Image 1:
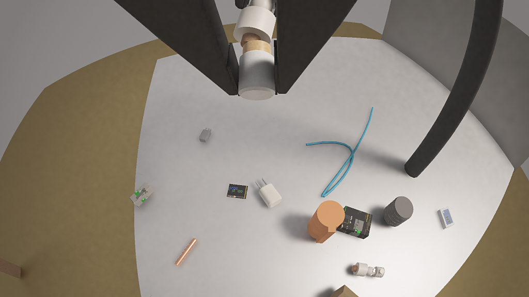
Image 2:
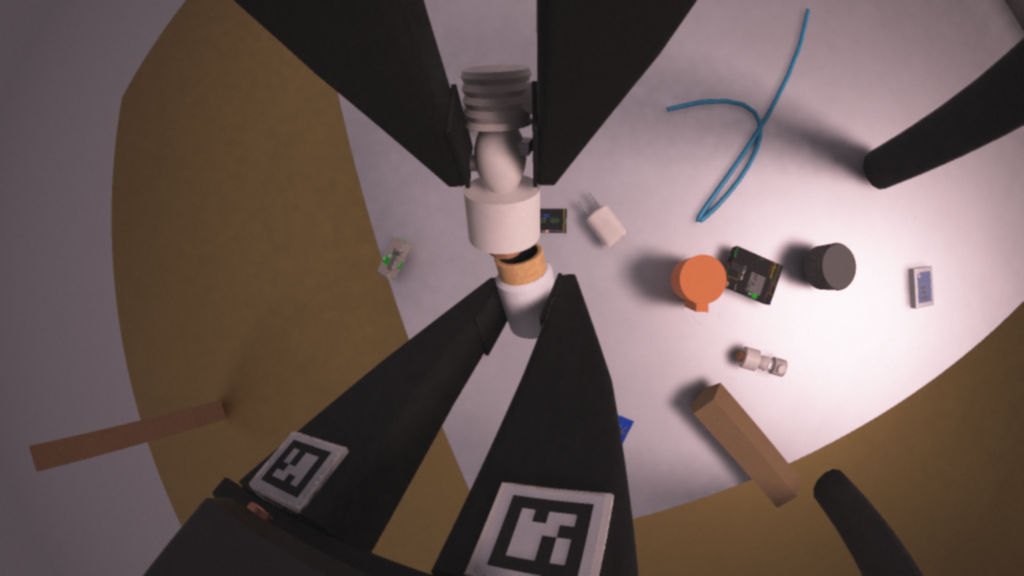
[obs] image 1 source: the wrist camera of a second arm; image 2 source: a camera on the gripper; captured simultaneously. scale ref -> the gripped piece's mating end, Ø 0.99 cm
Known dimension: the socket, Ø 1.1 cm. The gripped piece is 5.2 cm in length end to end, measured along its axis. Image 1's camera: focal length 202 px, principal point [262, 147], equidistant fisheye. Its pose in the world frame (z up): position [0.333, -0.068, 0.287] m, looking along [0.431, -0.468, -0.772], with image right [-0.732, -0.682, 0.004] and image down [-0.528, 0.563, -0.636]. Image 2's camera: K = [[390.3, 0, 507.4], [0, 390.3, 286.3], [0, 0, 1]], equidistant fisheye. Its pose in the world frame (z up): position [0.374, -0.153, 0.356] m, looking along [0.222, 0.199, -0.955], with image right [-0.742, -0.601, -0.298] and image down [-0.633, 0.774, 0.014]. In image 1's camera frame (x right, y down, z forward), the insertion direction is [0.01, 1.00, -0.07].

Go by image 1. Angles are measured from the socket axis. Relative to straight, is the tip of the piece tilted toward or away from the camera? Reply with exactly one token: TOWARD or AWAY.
AWAY
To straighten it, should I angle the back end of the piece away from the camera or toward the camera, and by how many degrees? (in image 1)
Away from the camera, 3 degrees
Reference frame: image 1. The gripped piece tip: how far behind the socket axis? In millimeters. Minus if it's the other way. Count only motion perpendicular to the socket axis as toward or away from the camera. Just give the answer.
0.6
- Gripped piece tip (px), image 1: [249, 46]
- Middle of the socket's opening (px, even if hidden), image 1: [256, 47]
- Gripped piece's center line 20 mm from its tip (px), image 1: [257, 17]
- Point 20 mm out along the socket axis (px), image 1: [257, 19]
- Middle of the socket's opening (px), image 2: [518, 252]
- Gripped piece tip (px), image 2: [504, 250]
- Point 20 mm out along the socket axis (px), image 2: [501, 190]
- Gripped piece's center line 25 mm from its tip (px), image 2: [500, 171]
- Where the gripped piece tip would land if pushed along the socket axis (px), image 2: [505, 253]
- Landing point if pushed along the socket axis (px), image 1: [249, 47]
